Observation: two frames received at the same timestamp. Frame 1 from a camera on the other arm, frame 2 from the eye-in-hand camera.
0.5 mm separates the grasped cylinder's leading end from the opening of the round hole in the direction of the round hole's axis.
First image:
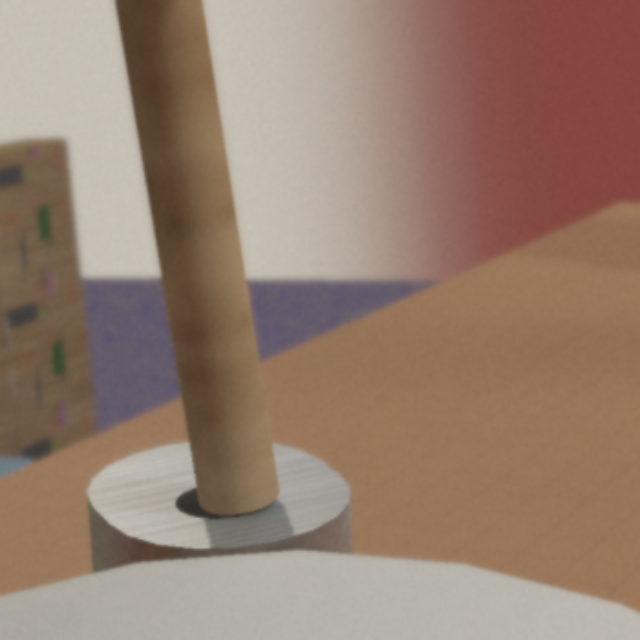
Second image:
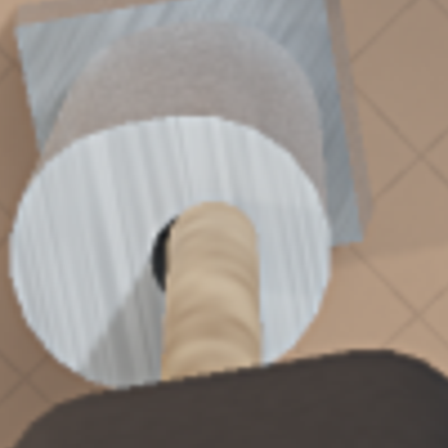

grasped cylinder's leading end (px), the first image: x=239, y=496
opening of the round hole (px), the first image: x=221, y=500
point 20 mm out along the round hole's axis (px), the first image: x=207, y=235
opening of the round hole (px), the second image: x=201, y=260
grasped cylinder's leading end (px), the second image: x=213, y=244
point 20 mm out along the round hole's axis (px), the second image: x=192, y=335
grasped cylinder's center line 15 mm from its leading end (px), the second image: x=212, y=323
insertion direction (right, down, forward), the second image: [-0.01, -0.34, 0.94]
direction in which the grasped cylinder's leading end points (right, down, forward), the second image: [-0.03, -0.44, 0.90]
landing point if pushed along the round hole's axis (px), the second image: x=213, y=242
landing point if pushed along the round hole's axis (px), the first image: x=239, y=502
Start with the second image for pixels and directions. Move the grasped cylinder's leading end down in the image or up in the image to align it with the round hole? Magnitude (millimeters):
1 mm down
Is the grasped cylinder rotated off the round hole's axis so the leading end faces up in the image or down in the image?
up
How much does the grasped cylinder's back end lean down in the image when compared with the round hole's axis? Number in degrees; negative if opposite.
6
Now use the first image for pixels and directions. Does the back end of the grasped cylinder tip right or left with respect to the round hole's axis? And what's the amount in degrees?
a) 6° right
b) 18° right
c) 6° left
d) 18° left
c
